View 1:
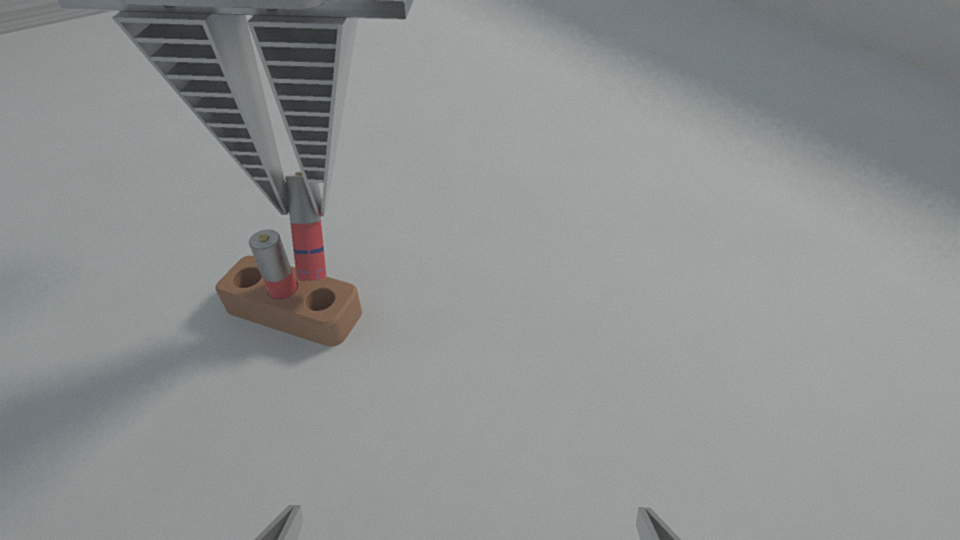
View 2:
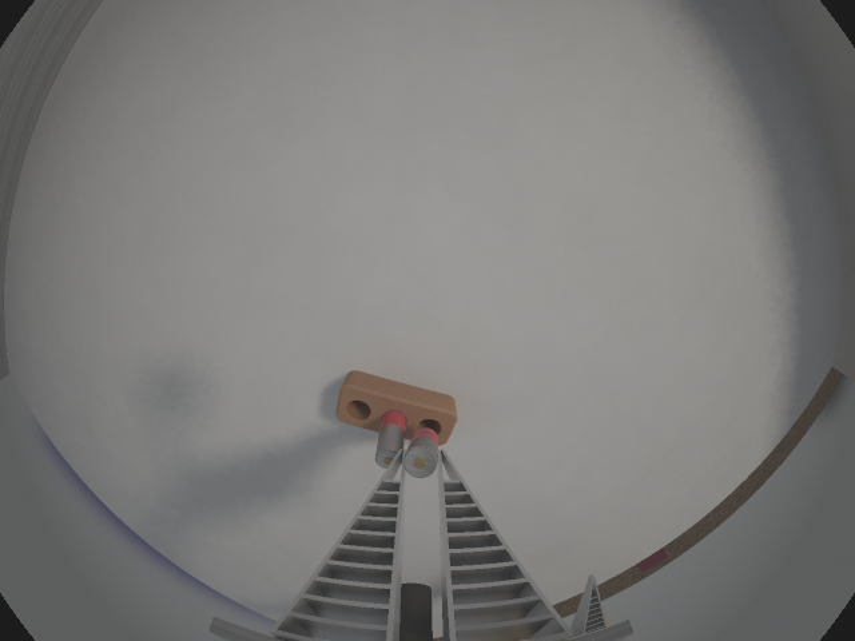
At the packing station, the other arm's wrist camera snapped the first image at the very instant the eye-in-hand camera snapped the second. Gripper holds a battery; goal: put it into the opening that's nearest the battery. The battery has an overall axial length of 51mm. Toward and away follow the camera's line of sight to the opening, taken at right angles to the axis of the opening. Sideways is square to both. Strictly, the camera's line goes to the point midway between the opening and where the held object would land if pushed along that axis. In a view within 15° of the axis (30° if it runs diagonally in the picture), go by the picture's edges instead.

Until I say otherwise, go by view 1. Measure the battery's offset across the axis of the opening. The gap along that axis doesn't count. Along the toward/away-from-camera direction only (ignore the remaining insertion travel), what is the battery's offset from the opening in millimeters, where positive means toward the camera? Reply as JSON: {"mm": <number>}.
{"mm": -3.2}
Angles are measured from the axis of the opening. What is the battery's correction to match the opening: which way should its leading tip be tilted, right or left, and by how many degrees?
Right, 11 degrees
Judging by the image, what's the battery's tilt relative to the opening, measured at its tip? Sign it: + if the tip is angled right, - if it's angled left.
-11°
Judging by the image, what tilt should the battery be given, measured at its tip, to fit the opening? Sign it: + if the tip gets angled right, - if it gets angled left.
11°
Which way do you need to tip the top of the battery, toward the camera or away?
toward
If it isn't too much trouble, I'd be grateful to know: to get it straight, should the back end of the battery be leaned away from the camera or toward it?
Toward
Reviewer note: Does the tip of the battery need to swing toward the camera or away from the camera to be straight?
The tip needs to swing 29° away from the camera.
